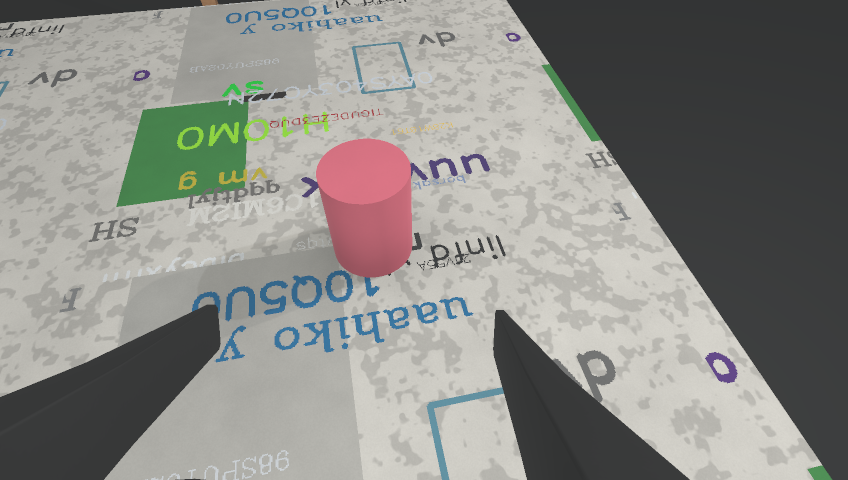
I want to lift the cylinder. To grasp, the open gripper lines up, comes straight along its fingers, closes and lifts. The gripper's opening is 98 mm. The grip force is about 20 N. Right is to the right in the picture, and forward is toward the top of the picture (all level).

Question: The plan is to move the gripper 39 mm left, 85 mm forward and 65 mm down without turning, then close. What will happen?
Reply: A finger hits the cylinder on the way in.
